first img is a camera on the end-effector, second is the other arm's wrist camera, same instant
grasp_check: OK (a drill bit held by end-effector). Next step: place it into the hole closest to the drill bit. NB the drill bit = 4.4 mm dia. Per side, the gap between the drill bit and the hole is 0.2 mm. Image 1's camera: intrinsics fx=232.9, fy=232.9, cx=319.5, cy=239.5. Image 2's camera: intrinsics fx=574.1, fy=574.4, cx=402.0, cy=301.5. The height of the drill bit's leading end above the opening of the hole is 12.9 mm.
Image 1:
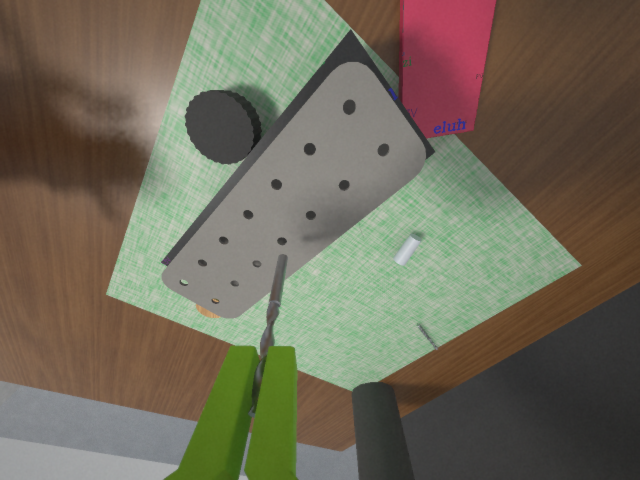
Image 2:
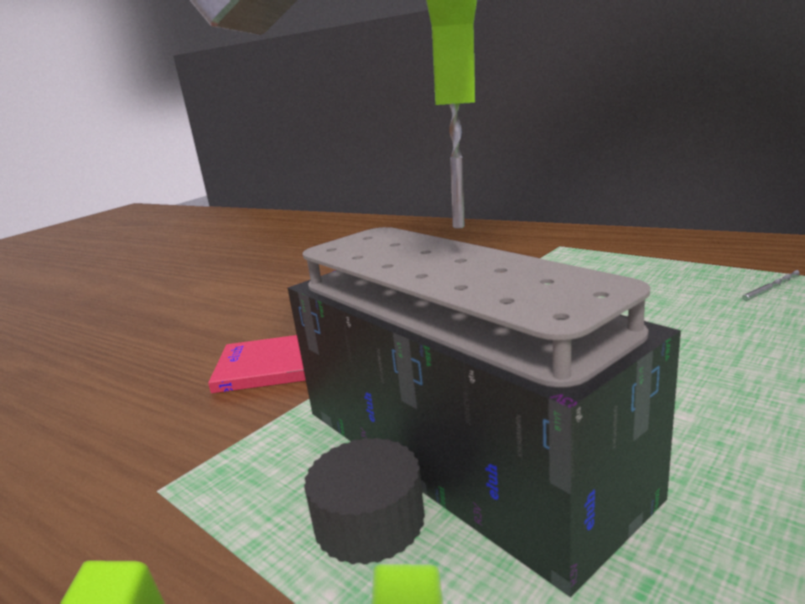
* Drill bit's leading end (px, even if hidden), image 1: [283, 257]
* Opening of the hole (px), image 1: [282, 241]
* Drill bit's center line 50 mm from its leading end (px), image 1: [261, 373]
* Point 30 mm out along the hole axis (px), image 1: [270, 283]
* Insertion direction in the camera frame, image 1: [0.01, -0.54, 0.84]
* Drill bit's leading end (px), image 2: [458, 227]
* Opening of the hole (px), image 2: [460, 260]
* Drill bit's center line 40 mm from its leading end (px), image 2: [455, 119]
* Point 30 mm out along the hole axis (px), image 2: [455, 184]
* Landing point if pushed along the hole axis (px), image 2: [461, 258]
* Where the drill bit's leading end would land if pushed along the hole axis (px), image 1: [286, 241]
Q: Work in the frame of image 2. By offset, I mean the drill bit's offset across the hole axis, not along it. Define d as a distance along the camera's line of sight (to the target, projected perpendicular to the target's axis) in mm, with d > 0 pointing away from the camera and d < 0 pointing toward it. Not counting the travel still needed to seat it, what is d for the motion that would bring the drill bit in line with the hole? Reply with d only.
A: -2
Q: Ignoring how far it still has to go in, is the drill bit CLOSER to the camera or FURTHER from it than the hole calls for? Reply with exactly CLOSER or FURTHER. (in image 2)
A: FURTHER
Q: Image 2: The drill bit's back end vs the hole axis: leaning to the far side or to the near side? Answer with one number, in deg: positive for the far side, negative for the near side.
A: +2
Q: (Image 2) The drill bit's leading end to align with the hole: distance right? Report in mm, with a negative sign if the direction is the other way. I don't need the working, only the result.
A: 0
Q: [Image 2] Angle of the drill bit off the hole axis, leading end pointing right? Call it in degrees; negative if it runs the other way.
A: -2
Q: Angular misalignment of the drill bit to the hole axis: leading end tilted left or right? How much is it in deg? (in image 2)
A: Left, 2°
